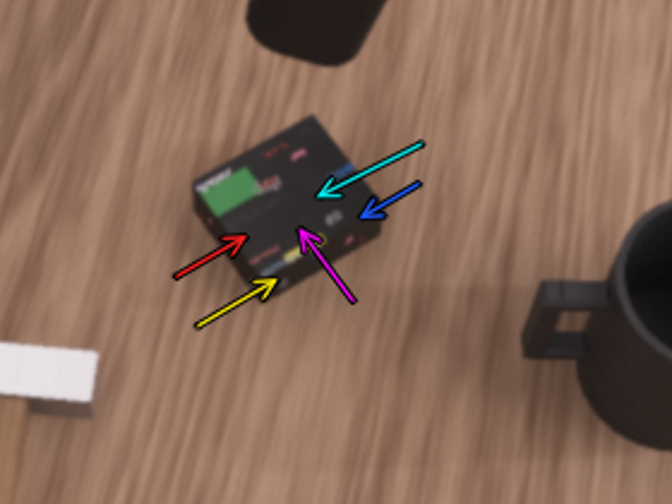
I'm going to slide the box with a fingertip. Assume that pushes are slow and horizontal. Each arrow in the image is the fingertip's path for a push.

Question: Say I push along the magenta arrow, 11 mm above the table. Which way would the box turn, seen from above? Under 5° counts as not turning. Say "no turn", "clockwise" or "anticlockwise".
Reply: no turn
